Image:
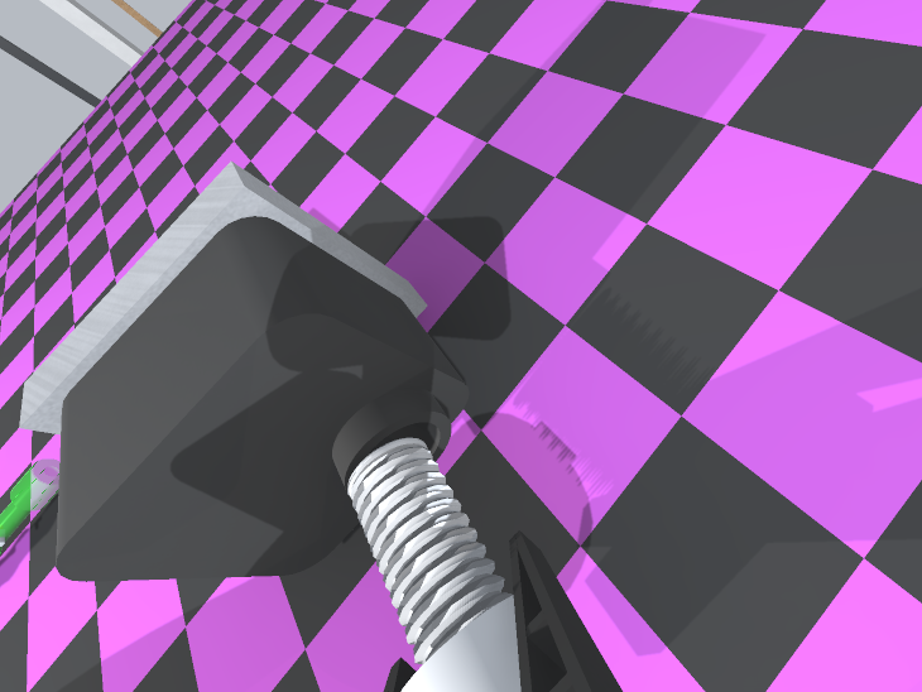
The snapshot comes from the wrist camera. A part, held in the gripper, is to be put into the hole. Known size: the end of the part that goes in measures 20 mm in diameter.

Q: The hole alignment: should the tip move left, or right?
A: Right
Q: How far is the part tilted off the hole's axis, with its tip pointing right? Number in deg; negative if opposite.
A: 1
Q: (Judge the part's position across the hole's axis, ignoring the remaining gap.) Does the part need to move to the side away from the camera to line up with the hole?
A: Yes
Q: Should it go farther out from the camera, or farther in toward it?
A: Farther out from the camera, 3 mm.
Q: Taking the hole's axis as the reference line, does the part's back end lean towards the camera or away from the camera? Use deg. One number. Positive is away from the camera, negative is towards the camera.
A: 0
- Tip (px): x=388, y=467
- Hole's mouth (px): x=401, y=456
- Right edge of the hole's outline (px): x=439, y=430
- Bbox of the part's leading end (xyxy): [349, 437, 424, 496]
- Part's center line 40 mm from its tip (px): x=483, y=664
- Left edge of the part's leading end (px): x=351, y=491
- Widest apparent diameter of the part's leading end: 86 px
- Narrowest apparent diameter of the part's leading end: 41 px
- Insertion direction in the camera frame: [-0.53, -0.49, 0.69]
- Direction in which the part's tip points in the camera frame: [-0.51, -0.50, 0.70]
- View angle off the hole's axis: 61°
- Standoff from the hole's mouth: 2 mm
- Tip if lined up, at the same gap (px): x=405, y=463
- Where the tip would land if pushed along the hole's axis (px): x=384, y=459
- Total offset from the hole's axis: 5 mm
